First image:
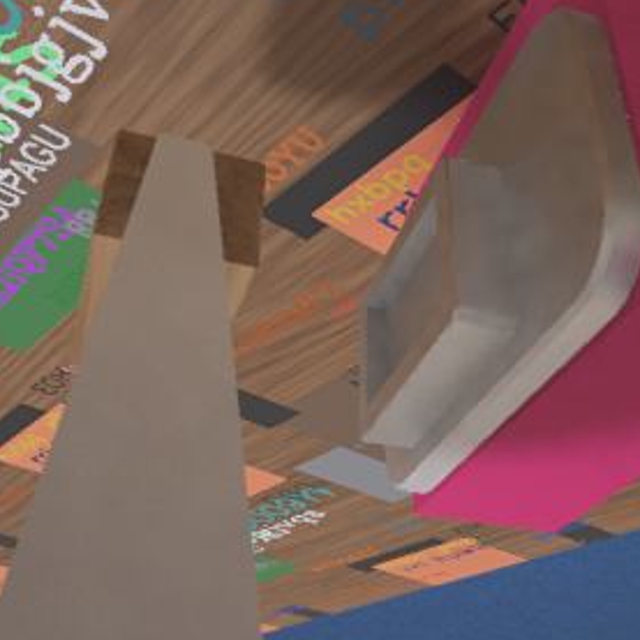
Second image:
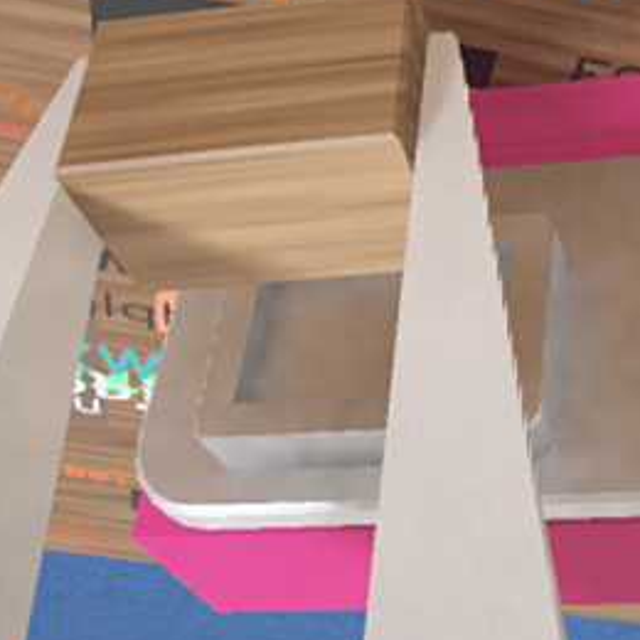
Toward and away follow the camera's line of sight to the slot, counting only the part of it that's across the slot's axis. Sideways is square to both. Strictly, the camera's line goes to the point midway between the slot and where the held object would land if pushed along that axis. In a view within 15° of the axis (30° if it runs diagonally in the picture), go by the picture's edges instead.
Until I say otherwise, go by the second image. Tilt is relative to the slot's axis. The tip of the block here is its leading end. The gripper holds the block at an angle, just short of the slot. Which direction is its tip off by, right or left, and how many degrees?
Left, 2 degrees
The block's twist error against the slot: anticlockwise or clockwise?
The twist error is anticlockwise.
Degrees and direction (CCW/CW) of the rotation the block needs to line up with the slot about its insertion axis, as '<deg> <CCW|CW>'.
3 CW
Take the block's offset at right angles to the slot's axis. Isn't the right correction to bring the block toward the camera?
No
